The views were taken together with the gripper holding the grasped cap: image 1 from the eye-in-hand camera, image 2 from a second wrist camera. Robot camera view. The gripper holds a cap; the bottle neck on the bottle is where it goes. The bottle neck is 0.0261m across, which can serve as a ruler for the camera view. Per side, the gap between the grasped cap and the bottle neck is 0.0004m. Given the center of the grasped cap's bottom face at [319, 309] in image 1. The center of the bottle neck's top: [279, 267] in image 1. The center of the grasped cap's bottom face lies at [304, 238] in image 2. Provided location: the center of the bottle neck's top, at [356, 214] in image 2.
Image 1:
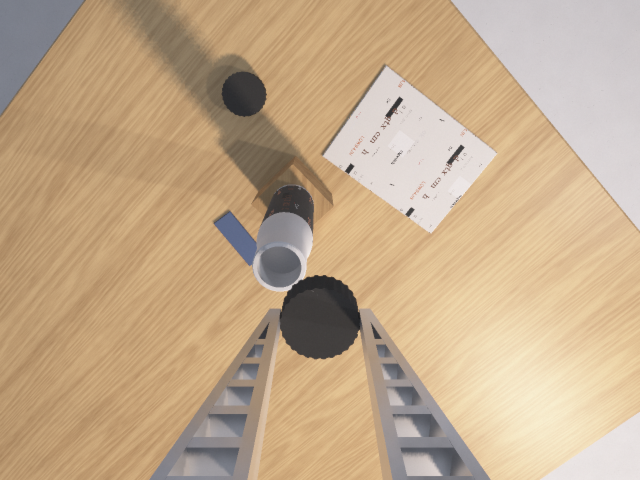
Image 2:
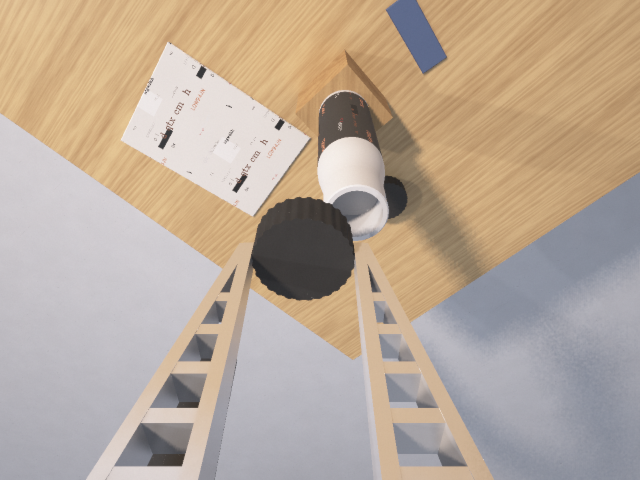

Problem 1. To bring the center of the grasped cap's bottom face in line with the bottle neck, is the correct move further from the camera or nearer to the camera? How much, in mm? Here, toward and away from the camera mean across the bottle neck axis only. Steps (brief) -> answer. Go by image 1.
Image 1: leading end at [319, 309], bottle neck at [279, 267]
Image 2: leading end at [304, 238], bottle neck at [356, 214]
Let g be the gap along the axis, d the offset away from image 1's camera, and s the offset to the right in image 1
s ≈ 20.1 mm
In image 1 it looks 14.1 mm out along the axis: 0.39 g + 0.92 d - 0.11 s = 14.1
In image 2 it looks 5.9 mm out along the axis: 0.52 g - 0.83 d - 0.21 s = 5.9
Solving: g = 28.5 mm, d = 5.7 mm
Answer: nearer, 5.7 mm
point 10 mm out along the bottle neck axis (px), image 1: [277, 275]
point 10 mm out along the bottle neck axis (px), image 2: [357, 228]
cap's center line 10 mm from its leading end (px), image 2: [303, 256]
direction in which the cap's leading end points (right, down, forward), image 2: [0.00, -0.56, 0.83]
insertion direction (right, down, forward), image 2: [0.01, -0.56, 0.83]
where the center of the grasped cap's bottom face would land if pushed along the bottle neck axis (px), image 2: [306, 197]
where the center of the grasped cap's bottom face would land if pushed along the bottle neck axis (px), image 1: [319, 281]
